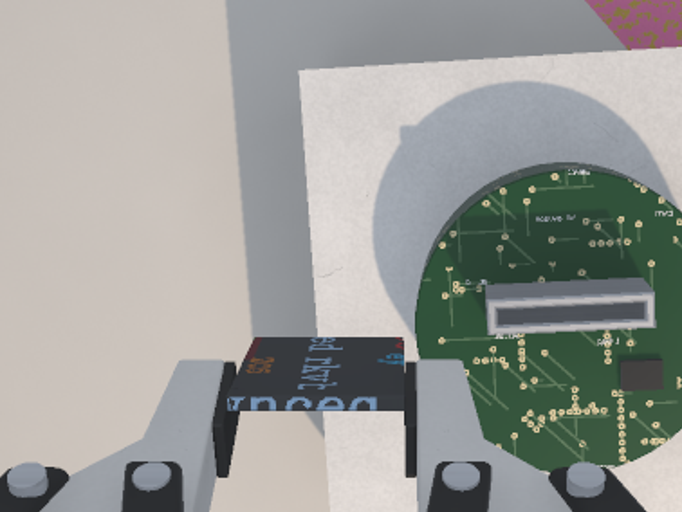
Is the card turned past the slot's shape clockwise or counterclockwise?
clockwise
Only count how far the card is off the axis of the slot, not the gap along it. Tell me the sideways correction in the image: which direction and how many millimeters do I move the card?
Right, 39.6 mm
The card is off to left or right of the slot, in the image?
Left
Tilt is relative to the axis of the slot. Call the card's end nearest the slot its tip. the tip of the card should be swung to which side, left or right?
right
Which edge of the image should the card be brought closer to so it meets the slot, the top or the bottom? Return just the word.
top
